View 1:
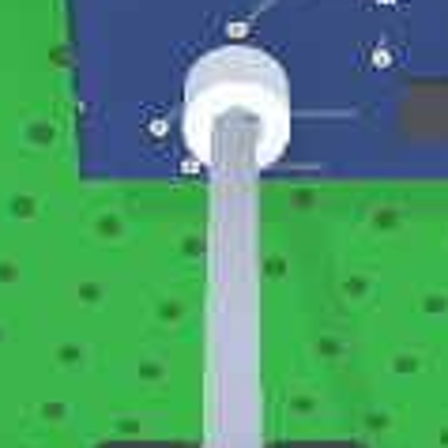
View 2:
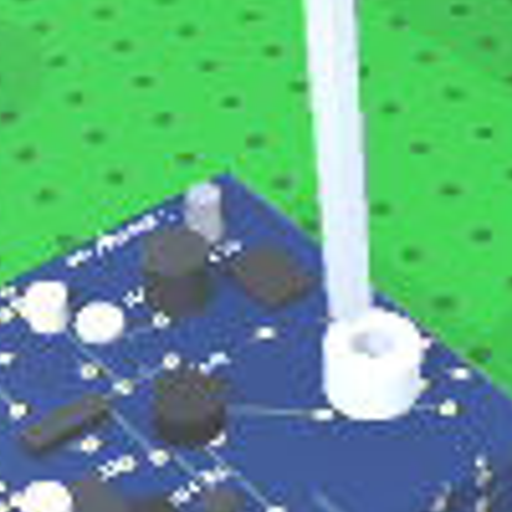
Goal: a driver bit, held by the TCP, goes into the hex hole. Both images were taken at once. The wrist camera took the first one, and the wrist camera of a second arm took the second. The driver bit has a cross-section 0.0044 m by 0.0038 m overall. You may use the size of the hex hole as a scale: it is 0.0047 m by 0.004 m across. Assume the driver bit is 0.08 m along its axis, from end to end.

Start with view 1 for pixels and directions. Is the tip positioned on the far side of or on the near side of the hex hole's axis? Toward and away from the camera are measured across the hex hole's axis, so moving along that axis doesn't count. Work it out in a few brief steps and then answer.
View 1: tip at [233, 139], hex hole at [236, 131]
View 2: tip at [349, 309], hex hole at [373, 340]
Let g be the gap along the axis, d the offset away from view 1's camera, and s the offset to the right in view 1
s ≈ -0.3 mm
In view 1 it looks 0.7 mm out along the axis: 0.55 g + 0.83 d = 0.7
In view 2 it looks -2.3 mm across the axis (right is positive): 0.75 d - 0.66 s = -2.3
Solving: g = 6.3 mm, d = -3.3 mm
Final answer: Near side

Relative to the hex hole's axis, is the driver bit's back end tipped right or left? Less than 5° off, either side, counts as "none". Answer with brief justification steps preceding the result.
Tip at [233, 139]
30 mm back along its center line: [232, 356]
If it were straight, that would be at [234, 384]
The difference has a component of 1.5 px left
At about 14.37 px/mm, that's 1.5 / 14.37 = 0.1 mm
Its back end leans asin(0.1 / 30) = 0° that way
Final answer: none

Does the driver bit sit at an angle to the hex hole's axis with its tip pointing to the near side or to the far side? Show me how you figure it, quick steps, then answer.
Tip at [233, 139]
30 mm back along its center line: [232, 356]
If it were straight, that would be at [234, 384]
The difference has a component of 26.7 px to the near side
At about 10.76 px/mm, that's 26.7 / 10.76 = 2.5 mm
Its back end leans asin(2.5 / 30) = 5° that way, so its tip points to the far side
Final answer: Far side
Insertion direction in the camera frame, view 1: [0.00, -0.72, 0.69]
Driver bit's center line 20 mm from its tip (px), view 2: [337, 143]
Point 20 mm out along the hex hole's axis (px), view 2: [377, 175]
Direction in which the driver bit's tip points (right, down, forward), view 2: [-0.02, 0.59, 0.81]
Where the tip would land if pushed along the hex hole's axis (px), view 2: [349, 356]
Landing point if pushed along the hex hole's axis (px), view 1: [233, 99]

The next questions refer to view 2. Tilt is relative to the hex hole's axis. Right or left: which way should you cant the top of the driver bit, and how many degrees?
Right, 3 degrees
